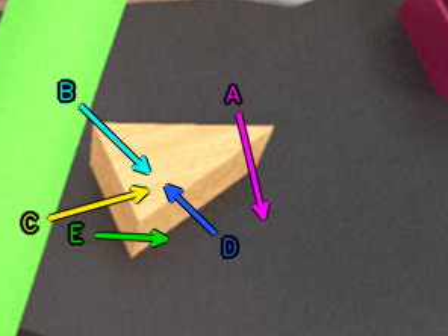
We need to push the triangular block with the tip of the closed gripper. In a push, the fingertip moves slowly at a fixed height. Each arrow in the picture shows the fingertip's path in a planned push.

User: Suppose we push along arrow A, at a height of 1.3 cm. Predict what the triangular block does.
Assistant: It slides, and turns clockwise by about 55° (seen from above).
